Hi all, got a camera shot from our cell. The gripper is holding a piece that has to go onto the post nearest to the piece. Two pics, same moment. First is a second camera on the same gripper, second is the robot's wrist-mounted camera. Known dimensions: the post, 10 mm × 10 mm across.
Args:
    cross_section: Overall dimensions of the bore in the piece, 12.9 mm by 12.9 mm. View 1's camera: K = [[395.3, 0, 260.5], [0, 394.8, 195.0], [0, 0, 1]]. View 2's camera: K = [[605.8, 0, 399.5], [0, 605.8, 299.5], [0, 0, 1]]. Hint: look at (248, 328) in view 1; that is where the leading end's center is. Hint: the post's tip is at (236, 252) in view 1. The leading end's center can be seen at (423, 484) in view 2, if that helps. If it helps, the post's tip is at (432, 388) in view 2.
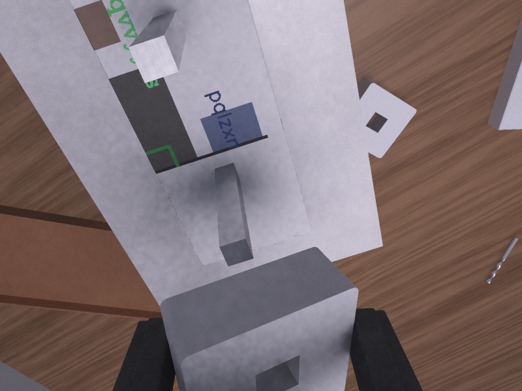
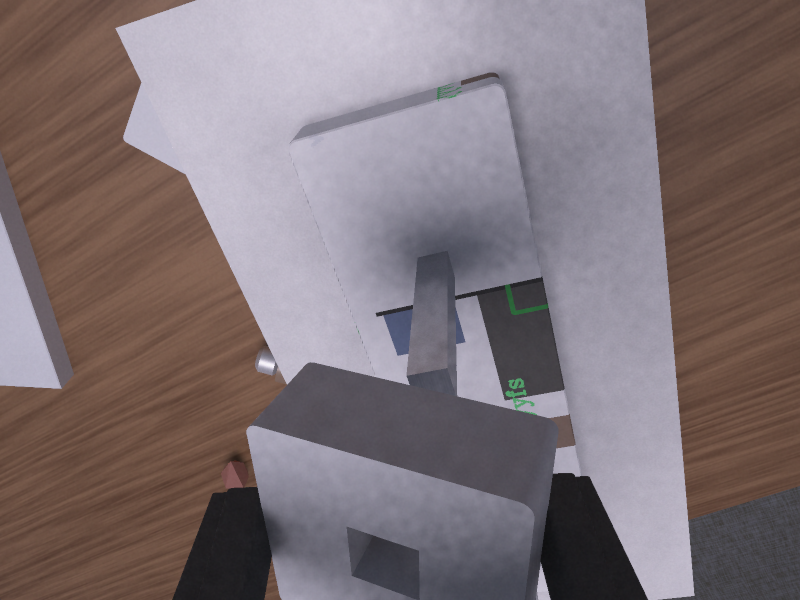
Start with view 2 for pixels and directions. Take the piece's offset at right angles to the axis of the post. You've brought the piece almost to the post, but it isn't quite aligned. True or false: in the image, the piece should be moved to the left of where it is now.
False
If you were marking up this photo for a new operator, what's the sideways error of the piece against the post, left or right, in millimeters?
Left, 1.1 mm
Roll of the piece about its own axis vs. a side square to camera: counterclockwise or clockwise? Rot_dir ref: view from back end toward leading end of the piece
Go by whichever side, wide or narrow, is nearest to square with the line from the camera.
counterclockwise
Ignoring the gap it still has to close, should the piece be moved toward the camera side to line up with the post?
No
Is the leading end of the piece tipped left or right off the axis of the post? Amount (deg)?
right, 19°
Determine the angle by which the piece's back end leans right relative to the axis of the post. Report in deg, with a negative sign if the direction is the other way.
-19
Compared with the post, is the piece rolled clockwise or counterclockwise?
clockwise
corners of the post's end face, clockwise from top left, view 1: (219, 246), (245, 238), (253, 258), (228, 266)
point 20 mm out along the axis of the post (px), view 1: (241, 291)
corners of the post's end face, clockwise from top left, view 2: (406, 375), (447, 368), (457, 400), (417, 407)
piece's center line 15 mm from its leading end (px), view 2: (392, 546)
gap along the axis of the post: 32.8 mm
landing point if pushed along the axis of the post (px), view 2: (428, 378)
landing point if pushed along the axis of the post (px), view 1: (239, 258)
